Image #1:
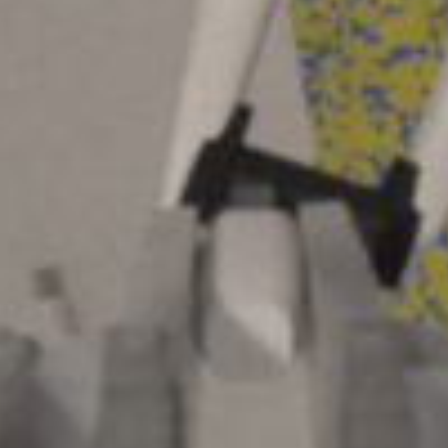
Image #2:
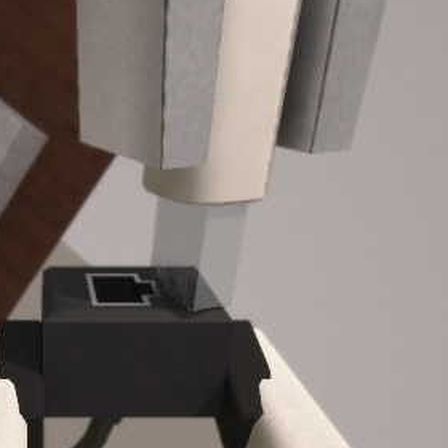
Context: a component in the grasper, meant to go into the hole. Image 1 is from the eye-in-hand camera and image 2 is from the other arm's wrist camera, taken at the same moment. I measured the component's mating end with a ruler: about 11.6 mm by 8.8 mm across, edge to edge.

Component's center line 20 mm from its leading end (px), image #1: (253, 266)
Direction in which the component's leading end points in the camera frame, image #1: [0.07, -0.39, 0.92]
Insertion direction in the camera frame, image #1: [0.05, -0.38, 0.92]
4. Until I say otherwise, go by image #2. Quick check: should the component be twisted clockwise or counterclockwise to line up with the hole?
clockwise
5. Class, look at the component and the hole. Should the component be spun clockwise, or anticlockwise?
clockwise
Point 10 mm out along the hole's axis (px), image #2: (120, 224)
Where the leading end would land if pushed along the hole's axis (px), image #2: (188, 296)
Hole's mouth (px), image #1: (307, 254)
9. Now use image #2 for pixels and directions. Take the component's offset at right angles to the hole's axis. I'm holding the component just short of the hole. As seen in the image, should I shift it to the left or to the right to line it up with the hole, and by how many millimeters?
To the left, 10.8 mm
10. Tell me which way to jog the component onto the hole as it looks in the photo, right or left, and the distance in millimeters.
Left, 10.8 millimeters
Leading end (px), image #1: (256, 218)
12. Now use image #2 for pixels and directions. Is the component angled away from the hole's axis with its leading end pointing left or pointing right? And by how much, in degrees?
0.9° left
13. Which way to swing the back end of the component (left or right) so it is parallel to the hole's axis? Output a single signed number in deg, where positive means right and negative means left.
-0.9
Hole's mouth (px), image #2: (116, 289)
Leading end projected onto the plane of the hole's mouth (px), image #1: (256, 217)
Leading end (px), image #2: (188, 295)
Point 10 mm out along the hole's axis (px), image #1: (310, 279)
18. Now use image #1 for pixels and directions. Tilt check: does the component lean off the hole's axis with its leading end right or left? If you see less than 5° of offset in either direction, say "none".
none
